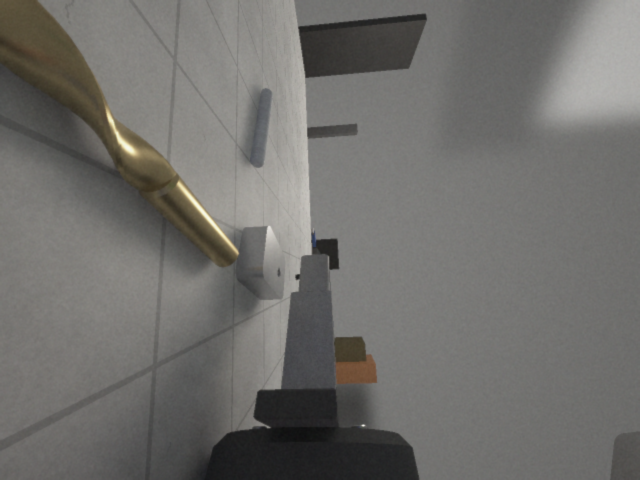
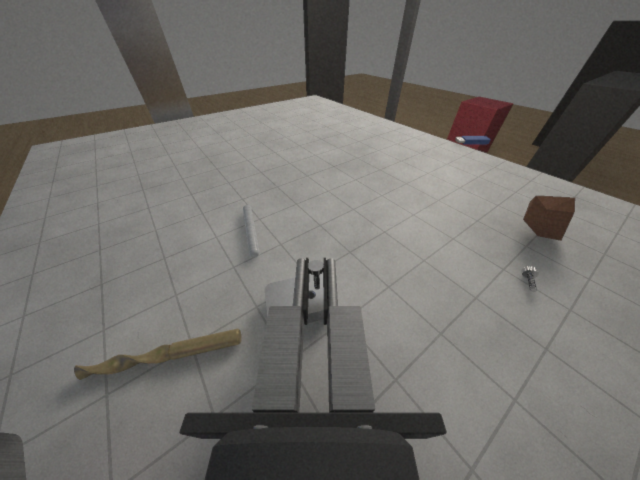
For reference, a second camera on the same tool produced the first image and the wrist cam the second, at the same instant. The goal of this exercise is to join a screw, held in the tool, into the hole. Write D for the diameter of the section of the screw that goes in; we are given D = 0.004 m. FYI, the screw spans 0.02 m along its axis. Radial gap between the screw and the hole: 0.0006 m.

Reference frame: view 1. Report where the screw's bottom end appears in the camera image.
x=295, y=277
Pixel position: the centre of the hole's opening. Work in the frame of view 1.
x=279, y=273
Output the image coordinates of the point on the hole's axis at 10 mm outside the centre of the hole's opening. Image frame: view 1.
x=295, y=272
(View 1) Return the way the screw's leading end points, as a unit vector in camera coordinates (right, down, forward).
[-0.99, 0.16, -0.01]
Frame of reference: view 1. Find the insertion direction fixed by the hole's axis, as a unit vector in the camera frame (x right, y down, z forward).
[-1.00, 0.05, 0.05]
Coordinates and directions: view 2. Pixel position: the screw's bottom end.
x=317, y=287
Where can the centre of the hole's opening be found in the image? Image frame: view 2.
x=310, y=294
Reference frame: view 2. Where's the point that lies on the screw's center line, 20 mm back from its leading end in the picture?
x=315, y=265
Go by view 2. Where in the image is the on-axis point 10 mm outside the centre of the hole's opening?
x=310, y=286
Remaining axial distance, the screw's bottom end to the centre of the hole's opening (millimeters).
9.4 mm
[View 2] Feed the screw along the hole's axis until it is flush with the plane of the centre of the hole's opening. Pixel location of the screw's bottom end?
x=317, y=295
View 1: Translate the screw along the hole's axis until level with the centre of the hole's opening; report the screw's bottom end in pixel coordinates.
x=280, y=278
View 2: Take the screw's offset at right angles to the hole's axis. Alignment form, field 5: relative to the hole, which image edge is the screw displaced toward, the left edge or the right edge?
Right edge
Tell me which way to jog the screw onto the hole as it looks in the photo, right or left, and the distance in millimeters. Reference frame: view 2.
Left, 4.4 millimeters
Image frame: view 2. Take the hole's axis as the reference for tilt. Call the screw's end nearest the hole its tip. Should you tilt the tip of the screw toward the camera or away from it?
away
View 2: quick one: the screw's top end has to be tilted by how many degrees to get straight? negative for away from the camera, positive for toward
+7°
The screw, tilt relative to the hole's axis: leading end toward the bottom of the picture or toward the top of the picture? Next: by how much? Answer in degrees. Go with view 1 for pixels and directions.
Unclear from this view: somewhere between 20° up and 16° down. A closer look or another angle would help.
